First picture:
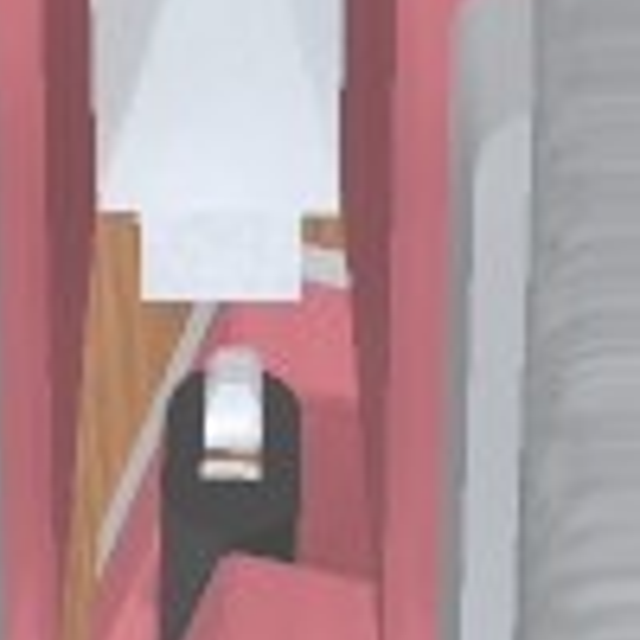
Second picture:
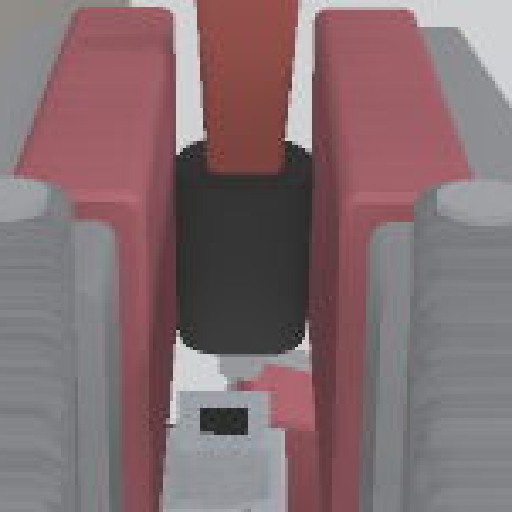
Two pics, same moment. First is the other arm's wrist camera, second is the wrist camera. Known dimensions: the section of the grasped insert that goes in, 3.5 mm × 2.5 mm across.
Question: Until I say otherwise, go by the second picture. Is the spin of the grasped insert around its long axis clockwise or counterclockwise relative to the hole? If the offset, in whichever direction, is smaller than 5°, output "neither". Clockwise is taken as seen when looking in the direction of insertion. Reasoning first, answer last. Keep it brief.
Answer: Across its leading end, its midline runs from (227, 373) to (253, 373)
Matched to the hole, that would run from (227, 373) to (253, 373)
So it's rolled about 0°
Final answer: neither
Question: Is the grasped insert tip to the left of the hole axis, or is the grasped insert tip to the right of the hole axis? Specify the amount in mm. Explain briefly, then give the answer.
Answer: Leading end at (240, 373), hole at (223, 420)
Gap along the axis ≈ 6.2 mm
Pushed straight in, it lands at (240, 425)
Its miss has a component of 16.8 px right
Scale that way ≈ 12.16 px/mm
Offset = 16.8 / 12.16 = 1.4 mm
Final answer: 1.4 mm right
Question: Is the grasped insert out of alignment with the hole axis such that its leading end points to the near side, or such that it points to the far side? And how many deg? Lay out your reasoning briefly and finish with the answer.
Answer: Leading end at (240, 373)
30 mm back along its center line: (246, 61)
If it were straight, that would be at (244, 69)
The difference has a component of 8.4 px to the far side
At about 8.47 px/mm, that's 8.4 / 8.47 = 1.0 mm
Its tail end leans asin(1.0 / 30) = 2° that way, so its leading end points to the near side
Final answer: 2° to the near side
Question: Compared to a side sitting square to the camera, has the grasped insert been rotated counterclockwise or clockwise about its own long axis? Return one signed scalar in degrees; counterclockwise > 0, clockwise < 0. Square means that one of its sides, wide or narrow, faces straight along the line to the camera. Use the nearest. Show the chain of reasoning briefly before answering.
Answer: Across its leading end, its midline runs from (227, 373) to (253, 373)
Square to the camera, that would run from (227, 373) to (253, 373)
So it's rolled about 0°
Final answer: 0
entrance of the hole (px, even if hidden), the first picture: (223, 237)
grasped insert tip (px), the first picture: (235, 366)
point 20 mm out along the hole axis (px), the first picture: (226, 557)
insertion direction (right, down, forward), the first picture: [-0.01, -0.83, -0.55]
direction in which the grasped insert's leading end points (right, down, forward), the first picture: [0.03, -0.84, -0.55]
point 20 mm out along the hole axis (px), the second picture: (223, 241)
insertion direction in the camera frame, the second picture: [-0.02, 0.79, 0.61]
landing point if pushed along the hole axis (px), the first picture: (234, 260)
